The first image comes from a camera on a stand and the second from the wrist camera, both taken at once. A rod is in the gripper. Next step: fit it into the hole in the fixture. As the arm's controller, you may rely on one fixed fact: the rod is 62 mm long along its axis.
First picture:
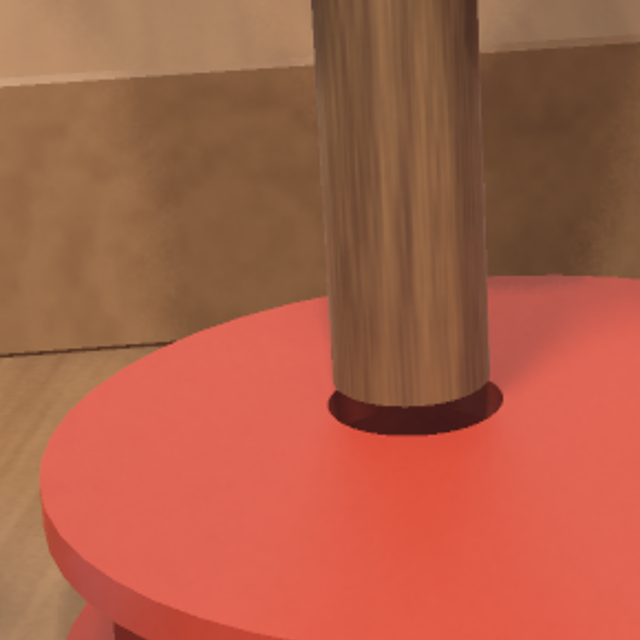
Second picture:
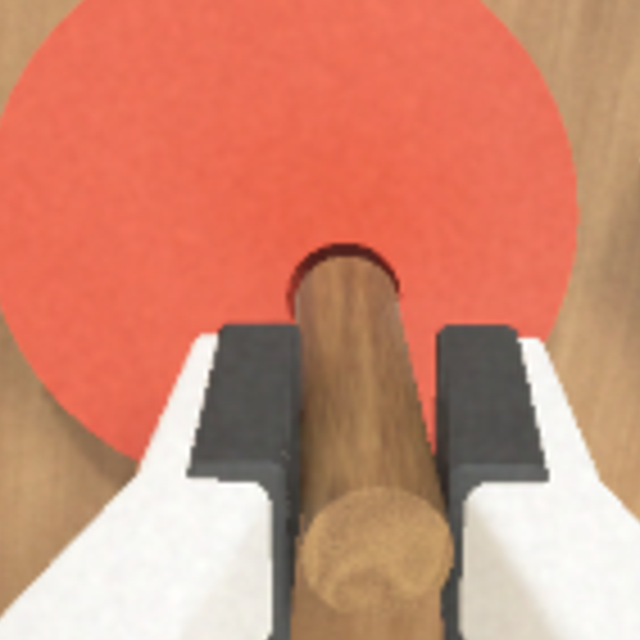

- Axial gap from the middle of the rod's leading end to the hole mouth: 2 mm

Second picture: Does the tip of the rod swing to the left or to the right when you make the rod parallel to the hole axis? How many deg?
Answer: 0°
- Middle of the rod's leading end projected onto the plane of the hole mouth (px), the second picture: (345, 300)
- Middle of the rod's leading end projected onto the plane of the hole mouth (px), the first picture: (412, 398)
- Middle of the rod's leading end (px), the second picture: (346, 305)
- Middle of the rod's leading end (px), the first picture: (411, 375)

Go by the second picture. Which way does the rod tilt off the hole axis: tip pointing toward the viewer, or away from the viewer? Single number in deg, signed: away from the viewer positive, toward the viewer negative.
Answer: 0

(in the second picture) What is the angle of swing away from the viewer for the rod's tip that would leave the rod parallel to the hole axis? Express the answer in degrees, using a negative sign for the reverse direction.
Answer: 0
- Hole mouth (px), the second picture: (343, 296)
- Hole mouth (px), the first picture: (415, 401)
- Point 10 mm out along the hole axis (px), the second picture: (347, 324)

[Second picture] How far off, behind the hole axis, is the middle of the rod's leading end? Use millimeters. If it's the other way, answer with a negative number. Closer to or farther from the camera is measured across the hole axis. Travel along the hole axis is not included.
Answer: 1
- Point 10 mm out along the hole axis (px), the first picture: (409, 278)
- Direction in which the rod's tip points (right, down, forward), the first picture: [0.03, 0.87, 0.50]

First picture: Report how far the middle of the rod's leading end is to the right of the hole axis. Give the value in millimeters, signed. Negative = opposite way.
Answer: 0
